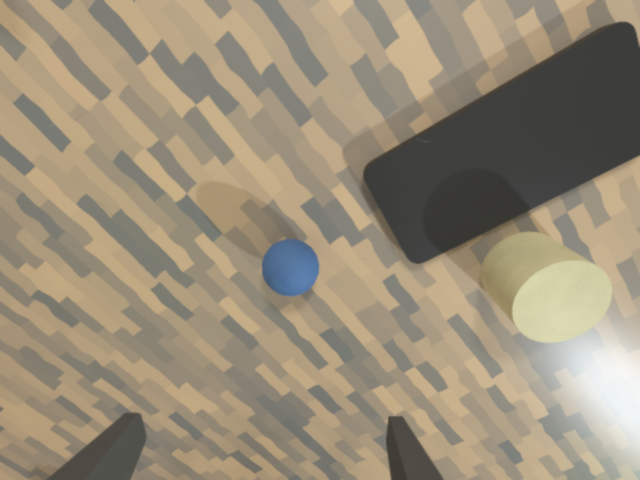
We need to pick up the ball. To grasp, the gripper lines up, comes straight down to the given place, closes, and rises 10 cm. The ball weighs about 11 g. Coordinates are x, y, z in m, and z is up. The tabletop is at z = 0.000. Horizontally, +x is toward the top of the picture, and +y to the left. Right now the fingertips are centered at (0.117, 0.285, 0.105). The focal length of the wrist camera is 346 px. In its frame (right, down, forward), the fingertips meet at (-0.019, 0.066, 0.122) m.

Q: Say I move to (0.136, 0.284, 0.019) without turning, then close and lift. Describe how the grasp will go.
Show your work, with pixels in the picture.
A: Open fingertips: (213, 266) and (366, 268)
Their height above the table: 0.019 m
Way in: clear.
The fingers overlap it by 0.014 m from their tips.
Width at the pads: 0.031 m
Once gripped, the pads press on it about 10° from head-on.
Weight: about 11 g
Center of mass: (290, 267), 0.001 m horizontally from the middle of where it's gripped
The pads can hold that.
Answer: It's held firmly, and lifts cleanly.

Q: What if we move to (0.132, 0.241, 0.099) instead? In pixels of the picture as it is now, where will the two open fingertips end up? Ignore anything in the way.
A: (268, 379) and (511, 382)

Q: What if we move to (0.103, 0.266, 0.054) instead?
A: (236, 356) and (406, 358)

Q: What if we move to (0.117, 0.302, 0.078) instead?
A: (135, 368) and (336, 371)

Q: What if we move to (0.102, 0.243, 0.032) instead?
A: (286, 332) and (438, 334)

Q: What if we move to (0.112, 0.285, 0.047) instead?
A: (200, 333) and (367, 335)

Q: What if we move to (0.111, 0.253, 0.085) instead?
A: (247, 393) and (455, 395)

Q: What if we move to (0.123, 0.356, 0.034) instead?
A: (74, 301) and (233, 302)
